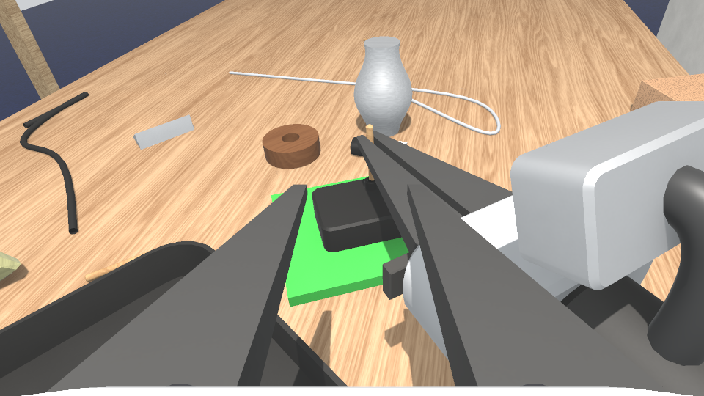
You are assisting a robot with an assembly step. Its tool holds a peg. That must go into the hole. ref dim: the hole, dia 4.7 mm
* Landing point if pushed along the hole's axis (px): (372, 180)
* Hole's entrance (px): (371, 179)
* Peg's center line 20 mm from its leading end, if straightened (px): (371, 151)
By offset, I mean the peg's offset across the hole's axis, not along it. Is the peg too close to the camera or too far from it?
Too close
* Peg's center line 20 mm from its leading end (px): (370, 151)
